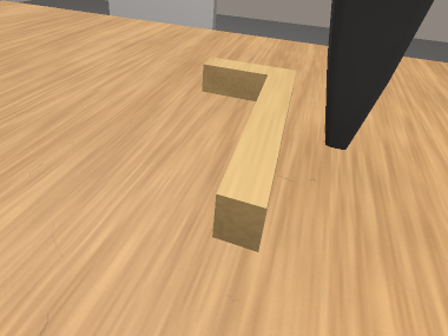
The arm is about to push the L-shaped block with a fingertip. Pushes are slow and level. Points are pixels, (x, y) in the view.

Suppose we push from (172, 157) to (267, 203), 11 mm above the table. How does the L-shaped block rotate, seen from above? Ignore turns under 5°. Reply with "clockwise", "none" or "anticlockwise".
anticlockwise
